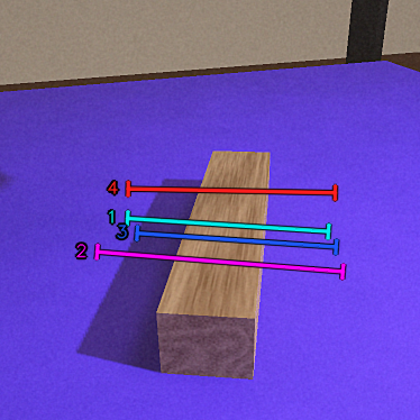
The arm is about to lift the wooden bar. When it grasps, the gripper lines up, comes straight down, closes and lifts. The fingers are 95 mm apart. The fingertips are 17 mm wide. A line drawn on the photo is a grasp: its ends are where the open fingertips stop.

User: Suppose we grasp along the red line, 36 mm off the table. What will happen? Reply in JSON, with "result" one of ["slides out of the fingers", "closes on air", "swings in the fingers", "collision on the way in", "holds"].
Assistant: {"result": "closes on air"}
